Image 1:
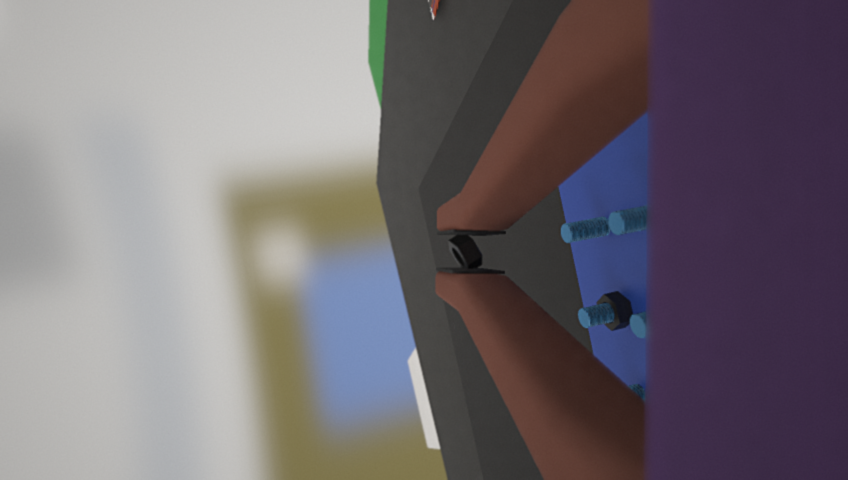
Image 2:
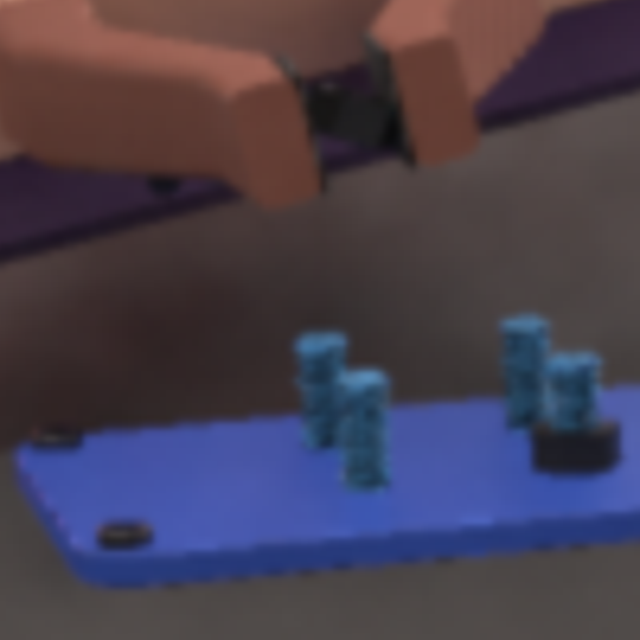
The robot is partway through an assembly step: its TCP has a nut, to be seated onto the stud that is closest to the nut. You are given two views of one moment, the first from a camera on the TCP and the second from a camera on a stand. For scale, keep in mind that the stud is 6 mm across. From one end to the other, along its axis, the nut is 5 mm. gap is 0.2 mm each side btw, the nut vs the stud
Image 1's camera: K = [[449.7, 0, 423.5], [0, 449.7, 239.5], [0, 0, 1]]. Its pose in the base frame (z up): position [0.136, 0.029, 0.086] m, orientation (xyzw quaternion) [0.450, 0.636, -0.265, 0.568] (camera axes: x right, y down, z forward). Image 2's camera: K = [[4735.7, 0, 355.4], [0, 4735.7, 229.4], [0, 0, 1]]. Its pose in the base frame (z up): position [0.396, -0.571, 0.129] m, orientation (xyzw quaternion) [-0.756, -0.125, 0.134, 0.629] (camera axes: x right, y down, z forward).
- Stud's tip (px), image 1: [565, 233]
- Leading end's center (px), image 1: [472, 247]
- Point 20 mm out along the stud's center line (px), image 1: [502, 245]
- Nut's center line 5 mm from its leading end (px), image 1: [458, 256]
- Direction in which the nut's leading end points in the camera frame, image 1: [0.84, -0.51, 0.19]
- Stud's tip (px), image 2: [361, 377]
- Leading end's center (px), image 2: [345, 138]
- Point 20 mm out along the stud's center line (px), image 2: [353, 206]
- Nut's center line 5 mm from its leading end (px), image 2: [358, 96]
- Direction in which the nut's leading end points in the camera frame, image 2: [-0.31, 0.94, 0.12]
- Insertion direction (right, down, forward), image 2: [0.04, 0.98, 0.17]
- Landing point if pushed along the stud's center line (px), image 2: [356, 380]
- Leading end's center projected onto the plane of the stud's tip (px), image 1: [562, 230]
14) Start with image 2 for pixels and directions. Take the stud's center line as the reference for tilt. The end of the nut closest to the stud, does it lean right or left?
It leans left.
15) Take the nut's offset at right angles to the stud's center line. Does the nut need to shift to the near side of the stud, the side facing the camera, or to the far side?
far
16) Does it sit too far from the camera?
No.
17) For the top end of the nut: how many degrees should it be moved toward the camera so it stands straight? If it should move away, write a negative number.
+2.8°
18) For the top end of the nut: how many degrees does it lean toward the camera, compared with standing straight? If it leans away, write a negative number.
-2.8°
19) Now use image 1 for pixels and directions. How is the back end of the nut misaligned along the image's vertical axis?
Tilted down
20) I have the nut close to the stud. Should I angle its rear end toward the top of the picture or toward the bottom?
Top
